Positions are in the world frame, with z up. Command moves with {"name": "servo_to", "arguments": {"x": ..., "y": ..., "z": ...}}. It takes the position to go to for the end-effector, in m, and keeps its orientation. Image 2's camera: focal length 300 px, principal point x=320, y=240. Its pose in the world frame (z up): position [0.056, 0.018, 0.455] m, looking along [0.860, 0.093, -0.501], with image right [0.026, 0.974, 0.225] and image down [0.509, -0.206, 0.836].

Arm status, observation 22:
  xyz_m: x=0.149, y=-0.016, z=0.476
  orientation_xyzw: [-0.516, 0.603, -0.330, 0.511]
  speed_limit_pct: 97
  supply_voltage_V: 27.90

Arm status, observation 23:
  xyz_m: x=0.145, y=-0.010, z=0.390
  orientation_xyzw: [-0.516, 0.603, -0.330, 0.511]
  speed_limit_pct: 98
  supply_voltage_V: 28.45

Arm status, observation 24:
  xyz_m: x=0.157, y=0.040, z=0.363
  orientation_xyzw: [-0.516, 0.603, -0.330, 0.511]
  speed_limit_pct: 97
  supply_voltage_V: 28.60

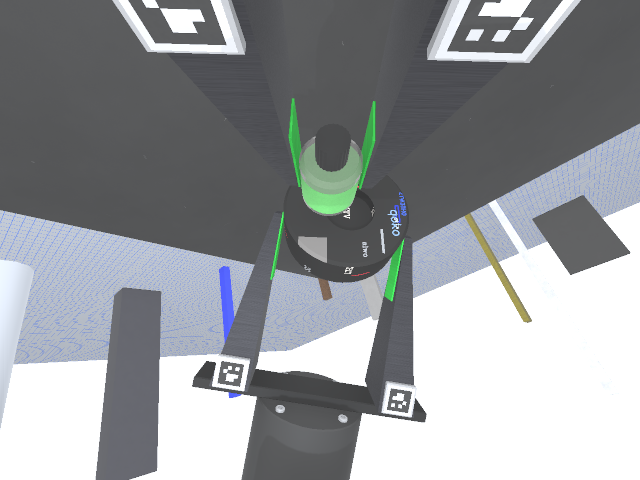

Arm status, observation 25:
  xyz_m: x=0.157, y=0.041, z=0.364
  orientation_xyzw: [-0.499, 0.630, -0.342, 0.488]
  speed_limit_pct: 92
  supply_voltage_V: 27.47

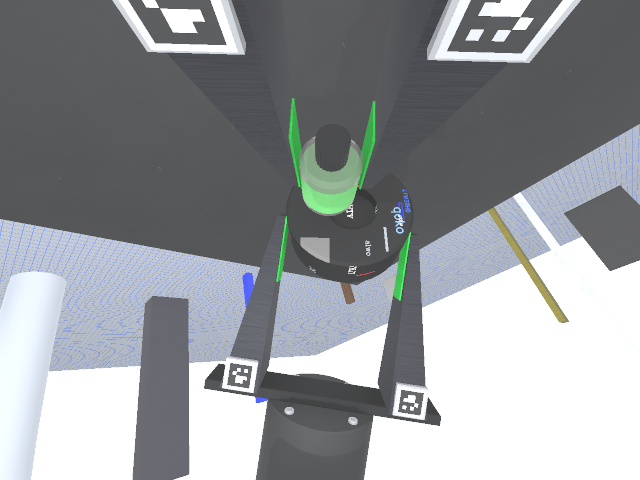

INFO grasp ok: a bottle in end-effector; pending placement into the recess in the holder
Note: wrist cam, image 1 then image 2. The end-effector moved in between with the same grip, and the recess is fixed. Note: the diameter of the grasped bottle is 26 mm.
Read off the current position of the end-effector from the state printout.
x=0.157, y=0.041, z=0.364
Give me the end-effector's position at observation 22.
x=0.149, y=-0.016, z=0.476
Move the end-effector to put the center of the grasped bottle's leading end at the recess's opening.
{"name": "servo_to", "arguments": {"x": 0.171, "y": 0.054, "z": 0.365}}
